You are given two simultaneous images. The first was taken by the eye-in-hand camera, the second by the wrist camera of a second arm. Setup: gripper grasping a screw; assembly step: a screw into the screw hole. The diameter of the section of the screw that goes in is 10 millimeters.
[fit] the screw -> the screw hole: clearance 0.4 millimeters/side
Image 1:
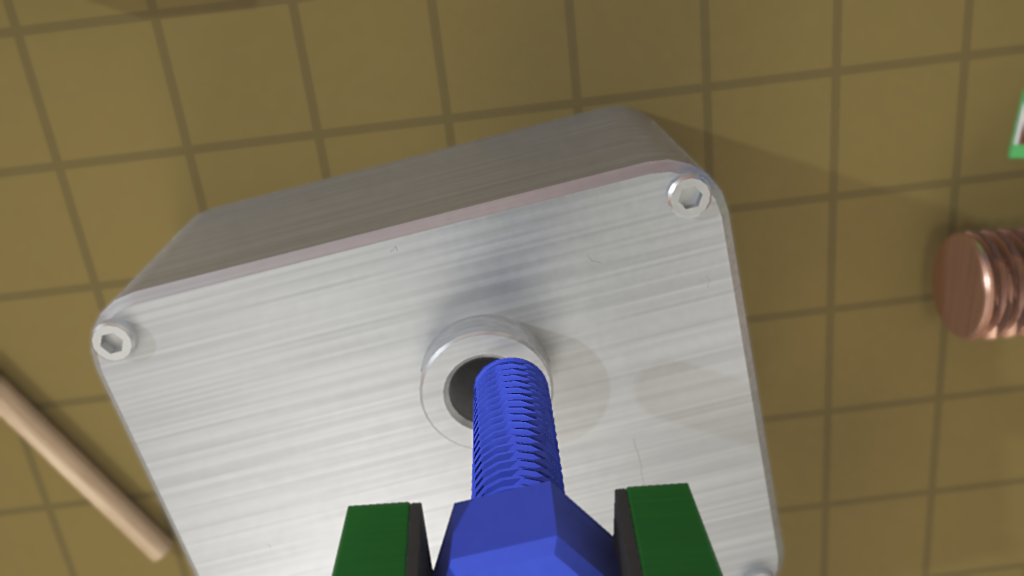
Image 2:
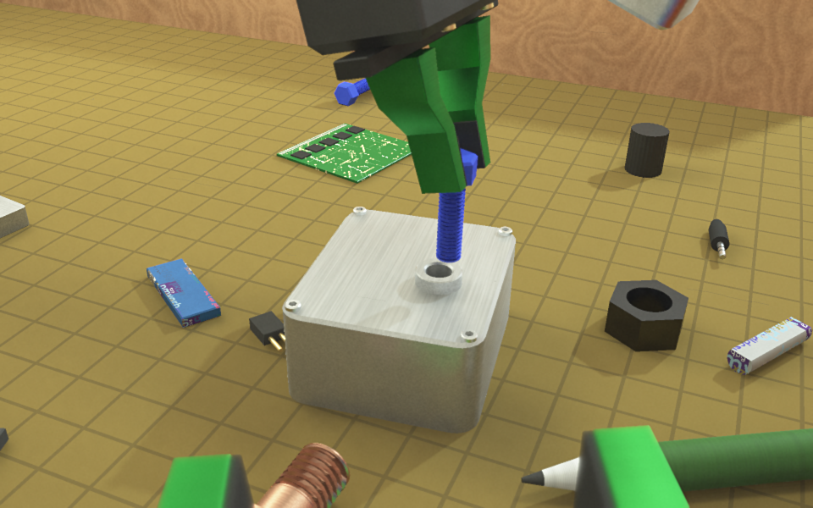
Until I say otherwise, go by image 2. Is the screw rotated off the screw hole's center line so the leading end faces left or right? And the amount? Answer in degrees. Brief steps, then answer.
Leading end at (448, 257)
20 mm back along its center line: (451, 211)
If it were straight, that would be at (450, 211)
The difference has a component of 0.5 px right
At about 2.65 px/mm, that's 0.5 / 2.65 = 0.2 mm
Its rear end leans asin(0.2 / 20) = 1° that way, so its leading end points left
So: Left, 1°

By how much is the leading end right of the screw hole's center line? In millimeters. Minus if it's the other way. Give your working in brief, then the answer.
Leading end at (448, 257), screw hole at (438, 269)
Gap along the axis ≈ 9.1 mm
Pushed straight in, it lands at (447, 276)
Its miss has a component of 8.9 px right
Scale that way ≈ 2.51 px/mm
Offset = 8.9 / 2.51 = 3.5 mm
So: 3.5

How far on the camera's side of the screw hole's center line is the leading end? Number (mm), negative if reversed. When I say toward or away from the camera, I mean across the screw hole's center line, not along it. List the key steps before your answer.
Image 2: leading end at (448, 257), screw hole at (438, 269)
Image 1: leading end at (511, 389), screw hole at (486, 393)
Let g be the gap along the axis, d the offset away from image 2's camera, and s the offset to the right in image 2
s ≈ 3.5 mm
In image 2 it looks 5.1 mm out along the axis: 0.85 g + 0.52 d = 5.1
In image 1 it looks 3.2 mm across the axis (right is positive): -0.91 d - 0.41 s = 3.2
Solving: g = 9.1 mm, d = -5.1 mm
So: 5.1

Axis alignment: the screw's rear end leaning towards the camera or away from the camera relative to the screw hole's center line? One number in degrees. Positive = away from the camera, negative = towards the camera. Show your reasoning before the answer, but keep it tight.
Leading end at (448, 257)
20 mm back along its center line: (451, 211)
If it were straight, that would be at (450, 211)
The difference has a component of 0.3 px away from the camera
At about 1.22 px/mm, that's 0.3 / 1.22 = 0.2 mm
Its rear end leans asin(0.2 / 20) = 1° that way, so its leading end points towards the camera
So: 1
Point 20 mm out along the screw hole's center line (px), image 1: (490, 473)
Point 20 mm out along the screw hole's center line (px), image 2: (440, 225)
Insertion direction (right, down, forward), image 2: [-0.02, 0.86, 0.51]
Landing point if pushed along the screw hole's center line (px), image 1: (508, 358)
